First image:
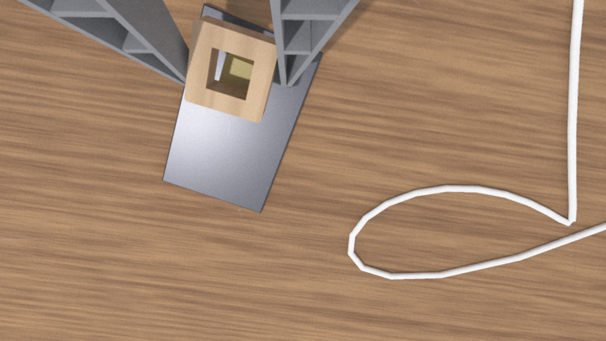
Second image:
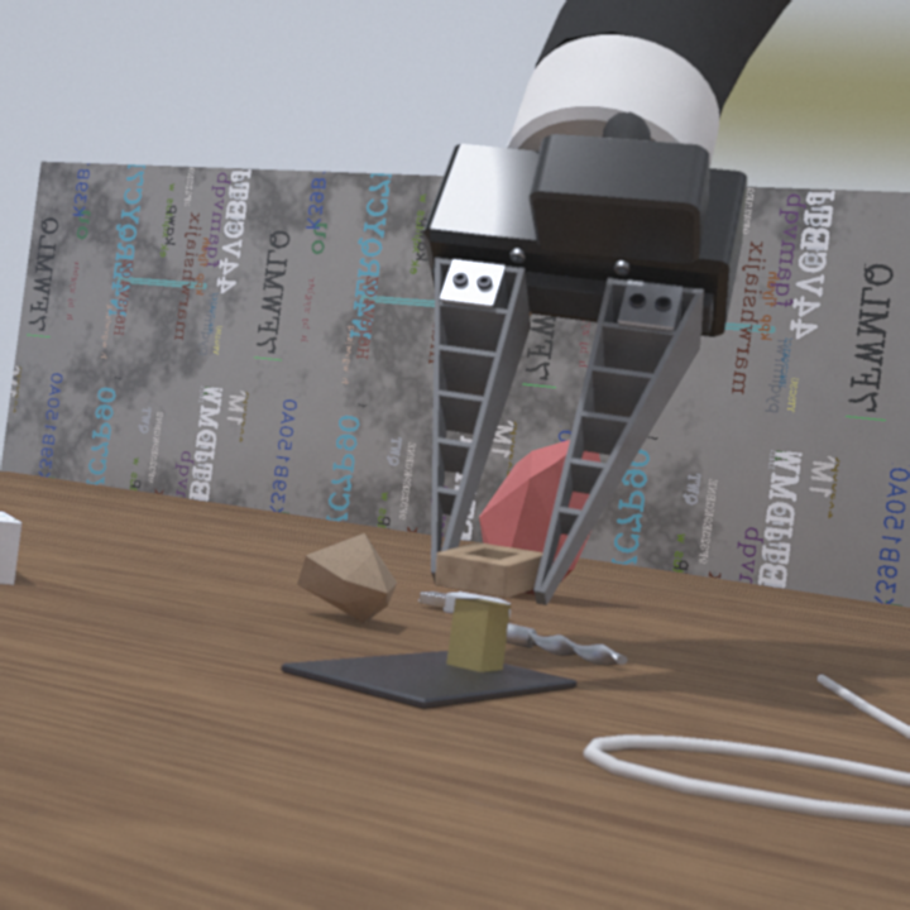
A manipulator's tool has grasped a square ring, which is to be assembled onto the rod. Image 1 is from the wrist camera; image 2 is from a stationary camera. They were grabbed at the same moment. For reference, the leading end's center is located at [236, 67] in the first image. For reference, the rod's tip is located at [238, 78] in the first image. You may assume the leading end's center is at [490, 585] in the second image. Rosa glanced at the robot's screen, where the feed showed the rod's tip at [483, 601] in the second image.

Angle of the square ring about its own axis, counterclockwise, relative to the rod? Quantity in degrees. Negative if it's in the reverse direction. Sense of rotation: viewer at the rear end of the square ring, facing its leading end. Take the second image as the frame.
4
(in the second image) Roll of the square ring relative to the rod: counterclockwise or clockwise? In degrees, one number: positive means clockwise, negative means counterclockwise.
-4
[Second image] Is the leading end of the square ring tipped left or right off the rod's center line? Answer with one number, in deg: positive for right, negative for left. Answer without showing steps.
4
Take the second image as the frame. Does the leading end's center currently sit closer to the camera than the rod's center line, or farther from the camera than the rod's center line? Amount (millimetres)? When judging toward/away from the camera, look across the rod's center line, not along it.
farther, 3.9 mm
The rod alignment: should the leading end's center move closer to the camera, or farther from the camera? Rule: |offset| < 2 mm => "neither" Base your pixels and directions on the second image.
closer
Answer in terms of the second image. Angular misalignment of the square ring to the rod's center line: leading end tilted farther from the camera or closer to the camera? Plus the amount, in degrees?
farther, 8 degrees
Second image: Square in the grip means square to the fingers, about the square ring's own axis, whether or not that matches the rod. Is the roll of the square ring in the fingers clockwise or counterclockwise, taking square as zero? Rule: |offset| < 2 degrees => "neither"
clockwise
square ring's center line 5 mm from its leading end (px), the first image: [232, 71]
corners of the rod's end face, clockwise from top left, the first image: [226, 54], [260, 68], [249, 101], [216, 89]
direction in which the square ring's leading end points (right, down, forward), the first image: [0.05, -0.52, 0.85]
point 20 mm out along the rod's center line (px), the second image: [492, 531]
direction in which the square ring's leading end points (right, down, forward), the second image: [-0.05, 0.99, 0.12]
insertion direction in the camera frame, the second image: [-0.13, 0.99, -0.01]
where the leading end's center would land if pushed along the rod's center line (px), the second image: [488, 600]
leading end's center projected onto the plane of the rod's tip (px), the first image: [239, 65]
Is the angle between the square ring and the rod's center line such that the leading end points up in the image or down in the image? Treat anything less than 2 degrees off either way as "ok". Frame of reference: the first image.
up
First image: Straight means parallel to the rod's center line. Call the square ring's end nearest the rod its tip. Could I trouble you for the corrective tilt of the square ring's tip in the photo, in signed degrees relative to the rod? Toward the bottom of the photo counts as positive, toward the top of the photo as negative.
+8°
